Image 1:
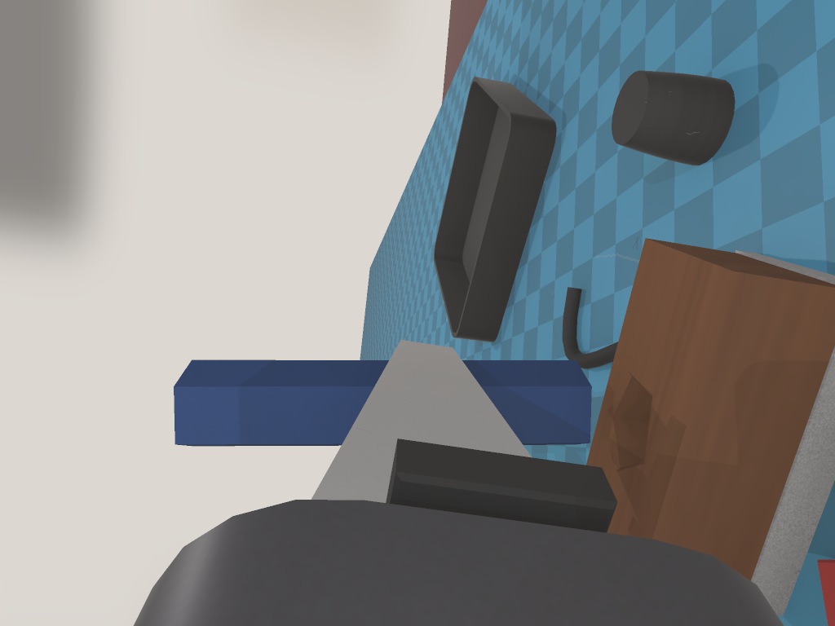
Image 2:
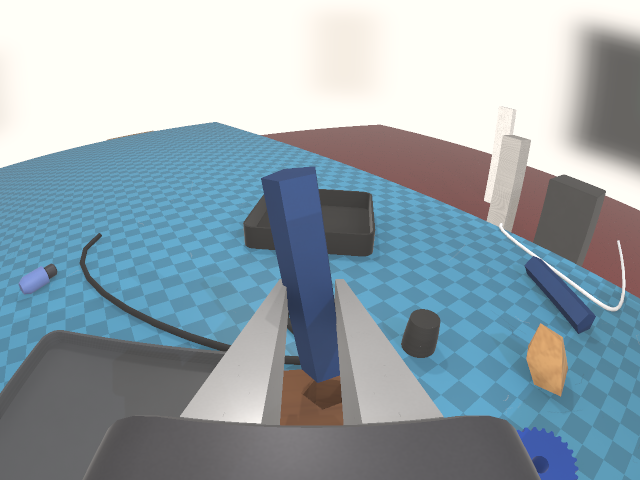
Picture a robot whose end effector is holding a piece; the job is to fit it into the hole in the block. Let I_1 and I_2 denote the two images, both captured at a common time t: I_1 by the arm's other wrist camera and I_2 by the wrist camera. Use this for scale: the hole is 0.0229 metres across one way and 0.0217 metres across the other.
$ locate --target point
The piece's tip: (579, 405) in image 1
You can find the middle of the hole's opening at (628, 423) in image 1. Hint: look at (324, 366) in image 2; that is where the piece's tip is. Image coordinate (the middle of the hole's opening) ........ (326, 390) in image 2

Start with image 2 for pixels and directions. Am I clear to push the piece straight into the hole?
Not yet. Tilt the piece's rear end 8° right, pivoting on its tip. Twist it 7° counterclockwise, as seen from its rear end. Move the piece 1.6 mm right and 7.4 mm to the near side. Then push it straight in.
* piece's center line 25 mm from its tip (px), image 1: (481, 406)
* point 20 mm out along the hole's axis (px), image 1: (548, 412)
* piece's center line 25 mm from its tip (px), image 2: (317, 328)
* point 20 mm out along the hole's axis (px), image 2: (327, 362)
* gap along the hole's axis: 10.1 mm
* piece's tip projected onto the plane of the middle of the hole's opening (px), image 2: (323, 380)
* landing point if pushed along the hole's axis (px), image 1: (617, 411)
